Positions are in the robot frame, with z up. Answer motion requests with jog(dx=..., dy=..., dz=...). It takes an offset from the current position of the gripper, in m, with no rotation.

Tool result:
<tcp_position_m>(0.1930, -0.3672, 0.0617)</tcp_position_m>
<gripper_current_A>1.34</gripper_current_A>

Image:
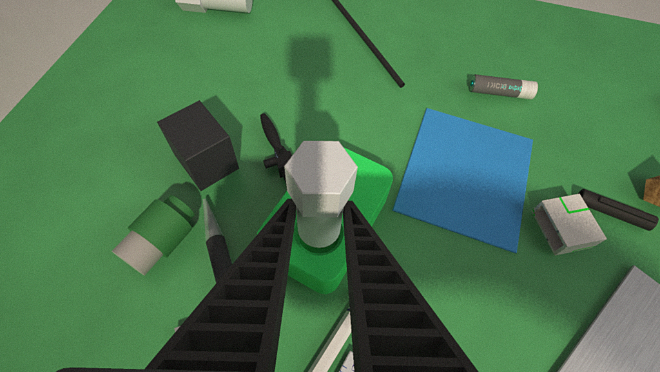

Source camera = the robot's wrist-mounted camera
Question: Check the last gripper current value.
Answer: 1.34 A
